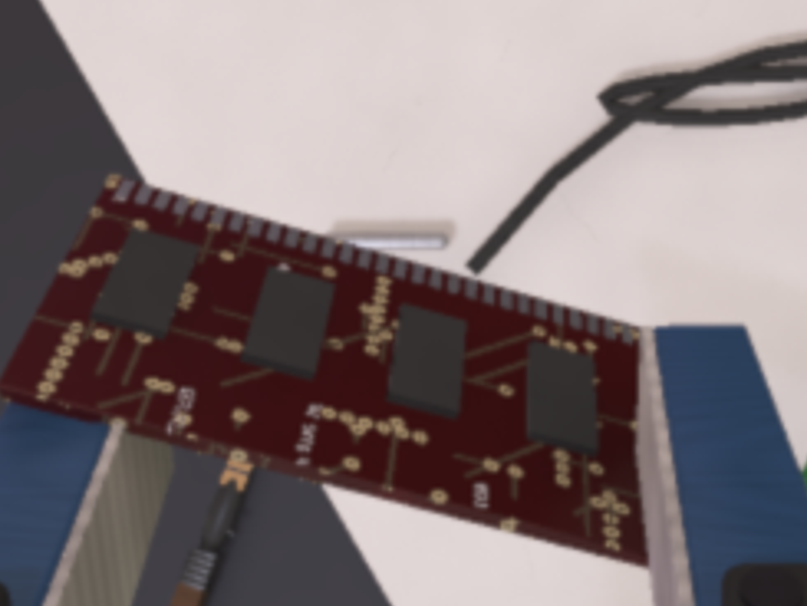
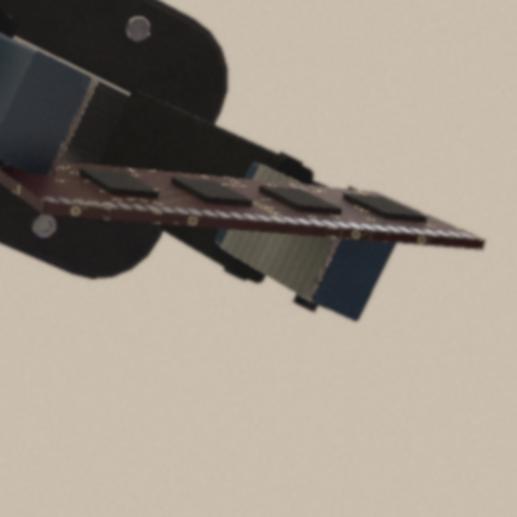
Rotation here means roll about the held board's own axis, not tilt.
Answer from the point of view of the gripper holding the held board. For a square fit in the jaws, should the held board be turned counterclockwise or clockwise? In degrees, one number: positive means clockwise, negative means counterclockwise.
-19
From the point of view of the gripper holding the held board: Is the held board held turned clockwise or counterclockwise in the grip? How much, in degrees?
19° clockwise
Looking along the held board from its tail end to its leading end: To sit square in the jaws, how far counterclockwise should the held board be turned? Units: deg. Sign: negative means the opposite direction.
+19
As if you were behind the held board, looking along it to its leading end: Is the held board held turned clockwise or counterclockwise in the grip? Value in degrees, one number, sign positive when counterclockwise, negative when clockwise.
-19
